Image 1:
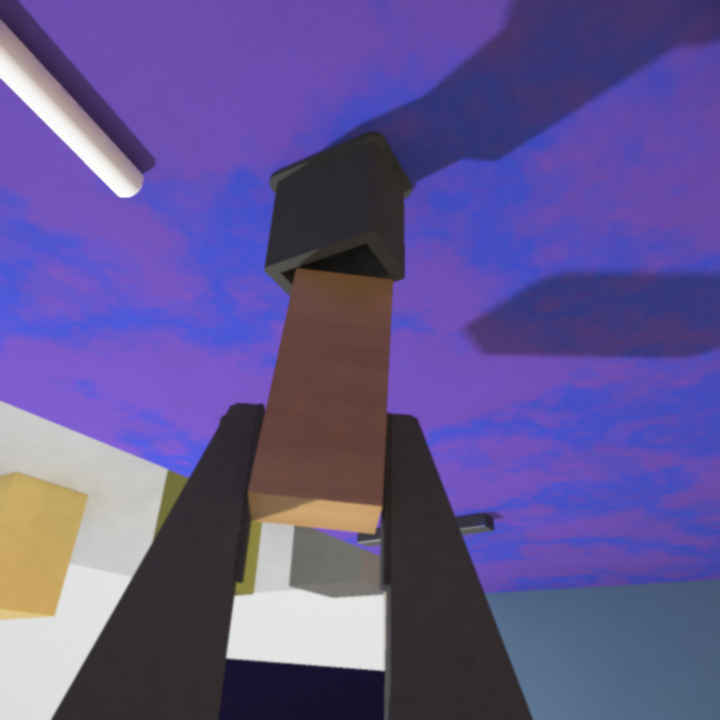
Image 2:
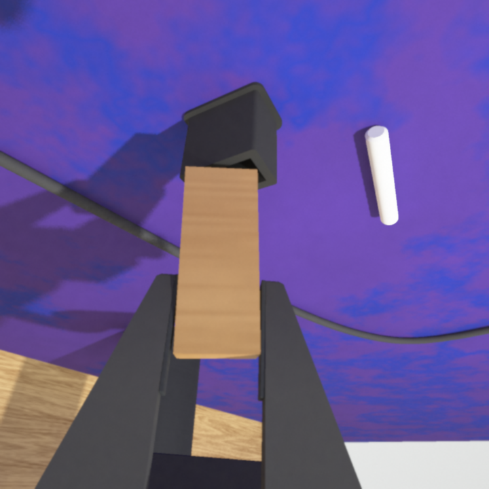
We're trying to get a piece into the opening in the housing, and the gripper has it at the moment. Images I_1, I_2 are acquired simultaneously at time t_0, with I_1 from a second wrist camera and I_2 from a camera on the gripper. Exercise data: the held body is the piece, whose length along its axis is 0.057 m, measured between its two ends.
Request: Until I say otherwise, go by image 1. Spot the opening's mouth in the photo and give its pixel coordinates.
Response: (334, 273)
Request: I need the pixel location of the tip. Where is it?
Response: (343, 292)
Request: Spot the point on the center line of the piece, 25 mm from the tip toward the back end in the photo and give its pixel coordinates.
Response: (332, 372)
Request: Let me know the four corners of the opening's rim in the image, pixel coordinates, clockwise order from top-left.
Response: (280, 272), (366, 243), (389, 274), (306, 299)
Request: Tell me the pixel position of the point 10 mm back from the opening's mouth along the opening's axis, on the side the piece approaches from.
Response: (332, 307)
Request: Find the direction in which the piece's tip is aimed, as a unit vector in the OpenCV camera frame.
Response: [0.07, -0.76, 0.64]
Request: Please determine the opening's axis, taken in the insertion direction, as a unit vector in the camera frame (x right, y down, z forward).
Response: [0.03, -0.86, 0.51]
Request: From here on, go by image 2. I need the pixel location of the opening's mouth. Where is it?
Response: (228, 179)
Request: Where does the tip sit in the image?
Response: (221, 177)
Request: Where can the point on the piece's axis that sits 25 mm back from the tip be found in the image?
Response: (219, 247)
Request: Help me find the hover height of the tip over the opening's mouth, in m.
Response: 0.0025
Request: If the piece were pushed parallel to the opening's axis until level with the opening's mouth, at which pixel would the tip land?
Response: (221, 172)
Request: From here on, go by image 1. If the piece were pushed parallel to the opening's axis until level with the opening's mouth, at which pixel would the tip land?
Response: (343, 283)
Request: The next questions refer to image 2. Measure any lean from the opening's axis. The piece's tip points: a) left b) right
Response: a
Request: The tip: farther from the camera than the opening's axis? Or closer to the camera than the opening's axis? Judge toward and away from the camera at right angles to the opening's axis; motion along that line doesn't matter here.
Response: Closer
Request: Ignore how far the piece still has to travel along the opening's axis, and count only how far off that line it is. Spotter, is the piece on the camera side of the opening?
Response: Yes
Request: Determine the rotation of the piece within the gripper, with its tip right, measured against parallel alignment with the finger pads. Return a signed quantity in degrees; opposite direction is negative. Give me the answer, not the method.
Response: -3
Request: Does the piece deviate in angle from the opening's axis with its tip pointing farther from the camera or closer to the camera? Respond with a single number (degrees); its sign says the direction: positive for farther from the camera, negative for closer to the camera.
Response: -9
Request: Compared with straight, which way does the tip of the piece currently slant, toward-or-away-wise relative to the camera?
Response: Toward the camera
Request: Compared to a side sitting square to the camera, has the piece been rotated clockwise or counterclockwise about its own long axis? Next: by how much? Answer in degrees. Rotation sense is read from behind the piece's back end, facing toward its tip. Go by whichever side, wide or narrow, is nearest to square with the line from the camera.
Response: 1° clockwise
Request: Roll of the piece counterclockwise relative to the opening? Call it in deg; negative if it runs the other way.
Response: -33
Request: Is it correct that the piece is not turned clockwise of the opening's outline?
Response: No
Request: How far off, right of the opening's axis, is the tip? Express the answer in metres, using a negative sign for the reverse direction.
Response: -0.0024
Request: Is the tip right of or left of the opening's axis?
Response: Left
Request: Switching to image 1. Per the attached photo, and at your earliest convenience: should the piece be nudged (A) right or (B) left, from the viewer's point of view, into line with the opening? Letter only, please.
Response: B
